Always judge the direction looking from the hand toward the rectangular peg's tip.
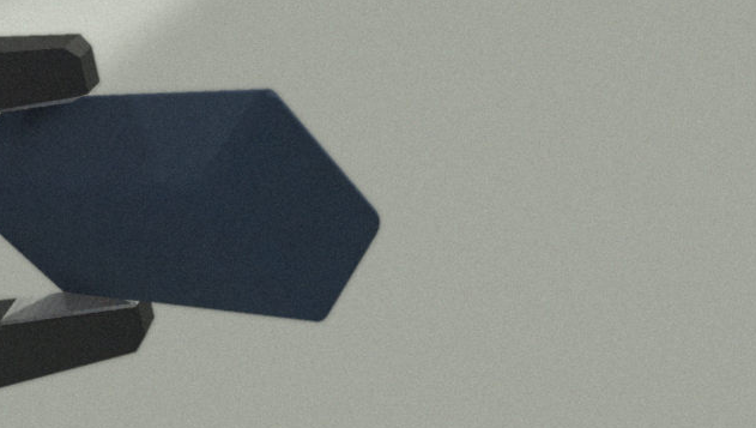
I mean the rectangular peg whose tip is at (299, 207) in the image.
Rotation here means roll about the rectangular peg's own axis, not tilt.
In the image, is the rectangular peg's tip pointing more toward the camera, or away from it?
toward

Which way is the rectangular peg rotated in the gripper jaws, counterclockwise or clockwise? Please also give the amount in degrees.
clockwise, 31.0°

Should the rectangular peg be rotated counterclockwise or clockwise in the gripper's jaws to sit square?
counterclockwise
